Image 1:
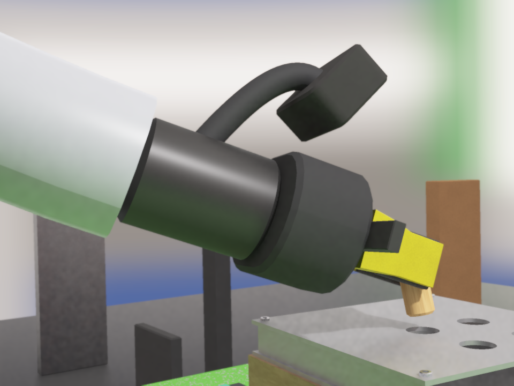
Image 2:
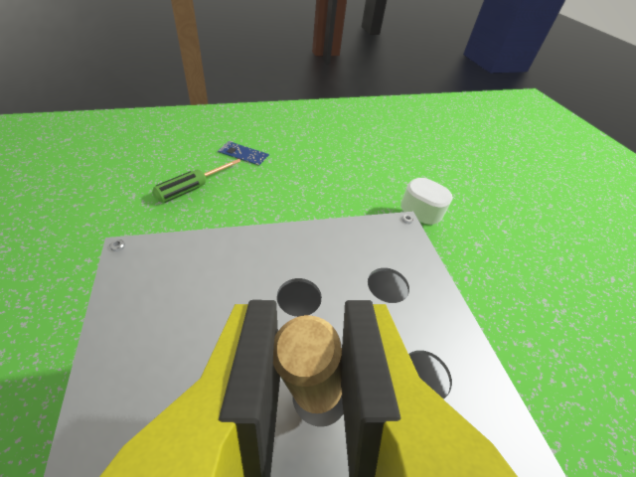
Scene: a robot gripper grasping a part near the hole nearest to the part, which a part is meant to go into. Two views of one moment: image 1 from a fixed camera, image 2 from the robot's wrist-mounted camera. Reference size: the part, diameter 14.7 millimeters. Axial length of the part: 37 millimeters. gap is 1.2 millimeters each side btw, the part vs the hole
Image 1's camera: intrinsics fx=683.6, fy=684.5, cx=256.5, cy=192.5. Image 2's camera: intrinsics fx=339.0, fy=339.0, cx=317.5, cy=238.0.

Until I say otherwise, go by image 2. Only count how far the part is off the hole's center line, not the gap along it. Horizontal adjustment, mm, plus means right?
1.5 mm
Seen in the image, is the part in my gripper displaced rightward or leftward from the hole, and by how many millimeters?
Leftward, 1.5 mm
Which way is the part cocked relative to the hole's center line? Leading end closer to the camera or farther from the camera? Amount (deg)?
Farther, 10°
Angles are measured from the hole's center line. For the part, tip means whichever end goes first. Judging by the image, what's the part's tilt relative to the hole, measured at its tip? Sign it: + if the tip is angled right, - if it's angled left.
7°
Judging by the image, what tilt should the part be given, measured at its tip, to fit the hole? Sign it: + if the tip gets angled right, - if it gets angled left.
-7°
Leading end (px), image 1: (421, 314)
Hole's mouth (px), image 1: (422, 330)
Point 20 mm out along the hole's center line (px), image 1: (422, 291)
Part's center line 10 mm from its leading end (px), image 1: (417, 295)
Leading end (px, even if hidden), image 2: (317, 386)
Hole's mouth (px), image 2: (320, 396)
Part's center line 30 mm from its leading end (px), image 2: (308, 356)
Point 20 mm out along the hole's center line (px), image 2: (327, 371)
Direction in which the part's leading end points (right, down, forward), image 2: [0.07, 0.58, 0.81]
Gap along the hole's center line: 7.8 mm
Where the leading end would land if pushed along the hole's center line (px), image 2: (315, 395)
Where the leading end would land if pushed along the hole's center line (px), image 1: (421, 329)
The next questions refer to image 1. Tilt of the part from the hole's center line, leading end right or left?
Right
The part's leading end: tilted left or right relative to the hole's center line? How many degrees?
Right, 11°
